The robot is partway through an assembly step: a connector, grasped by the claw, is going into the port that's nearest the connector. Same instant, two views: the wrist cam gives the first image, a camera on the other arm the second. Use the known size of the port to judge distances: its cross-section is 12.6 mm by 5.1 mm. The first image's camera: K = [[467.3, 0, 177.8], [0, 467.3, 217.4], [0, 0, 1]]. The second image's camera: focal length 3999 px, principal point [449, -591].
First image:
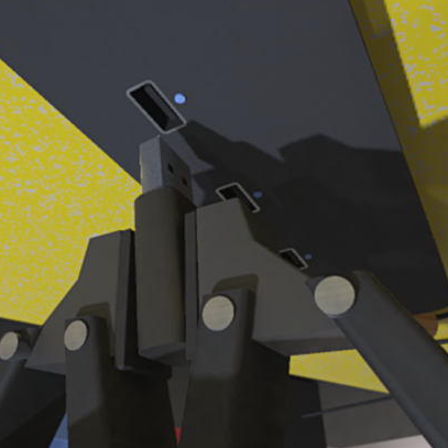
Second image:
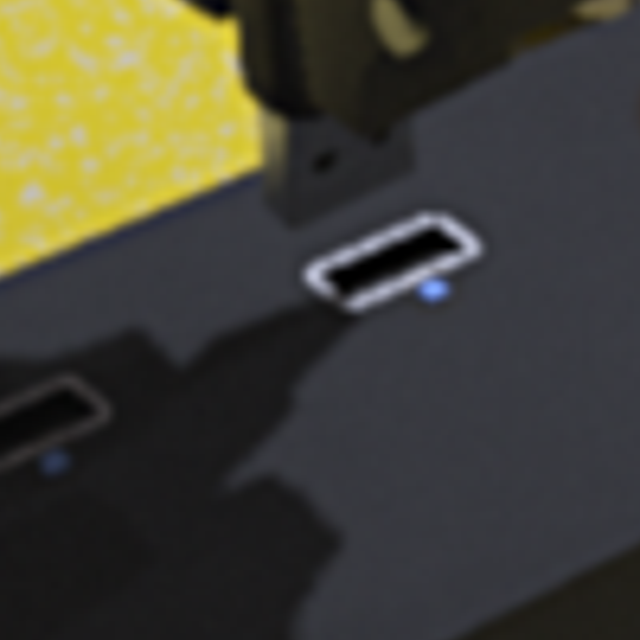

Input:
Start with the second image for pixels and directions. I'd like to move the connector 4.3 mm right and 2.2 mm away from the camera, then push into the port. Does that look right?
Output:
Not yet. Tilt the connector's back end 3° right and 6° away from the camera, pivoting on its leading end. Twist it 2° counterclockwise, as seen from its back end. Then make that move, and push it straight in.
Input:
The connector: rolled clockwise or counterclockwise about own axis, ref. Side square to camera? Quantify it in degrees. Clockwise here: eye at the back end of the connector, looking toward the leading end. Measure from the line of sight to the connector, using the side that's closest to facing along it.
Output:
32° counterclockwise
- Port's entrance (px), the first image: [157, 108]
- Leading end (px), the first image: [165, 155]
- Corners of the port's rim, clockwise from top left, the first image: [128, 92], [149, 81], [184, 123], [164, 132]
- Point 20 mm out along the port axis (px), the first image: [151, 187]
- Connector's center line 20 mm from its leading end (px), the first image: [172, 245]
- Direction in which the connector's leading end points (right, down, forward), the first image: [-0.07, -0.85, 0.51]
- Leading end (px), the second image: [340, 189]
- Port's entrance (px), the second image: [393, 261]
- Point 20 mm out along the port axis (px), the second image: [394, 52]
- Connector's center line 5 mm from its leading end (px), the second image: [337, 140]
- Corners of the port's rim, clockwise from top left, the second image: [312, 274], [435, 219], [473, 248], [349, 304]
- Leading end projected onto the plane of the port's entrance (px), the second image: [340, 277]
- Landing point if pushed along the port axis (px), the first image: [167, 124]
